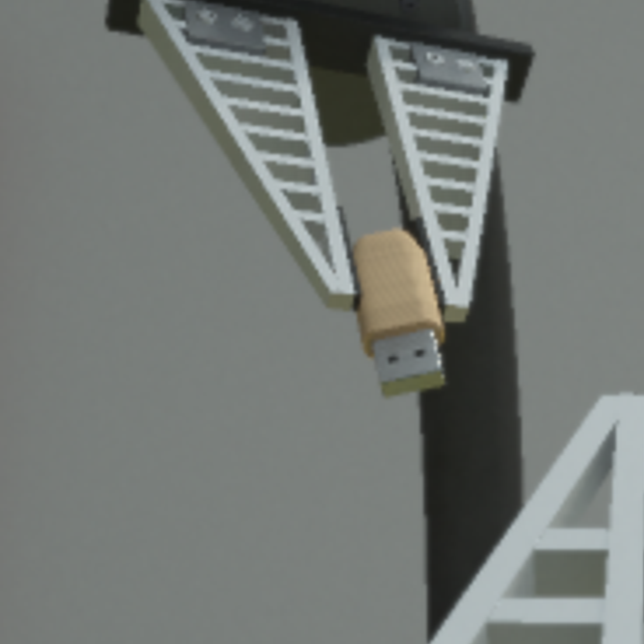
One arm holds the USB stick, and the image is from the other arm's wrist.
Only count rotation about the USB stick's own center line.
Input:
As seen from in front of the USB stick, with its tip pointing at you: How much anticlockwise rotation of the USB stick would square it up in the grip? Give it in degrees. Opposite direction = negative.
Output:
-24.7

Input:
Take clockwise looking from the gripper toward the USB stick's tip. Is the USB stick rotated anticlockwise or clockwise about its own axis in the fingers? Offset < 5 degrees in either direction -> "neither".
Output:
clockwise

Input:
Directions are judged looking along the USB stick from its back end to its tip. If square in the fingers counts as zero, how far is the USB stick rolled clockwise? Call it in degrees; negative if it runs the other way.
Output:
24.7

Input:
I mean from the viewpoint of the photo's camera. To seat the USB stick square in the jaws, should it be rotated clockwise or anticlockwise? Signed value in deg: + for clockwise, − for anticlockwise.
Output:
24.7
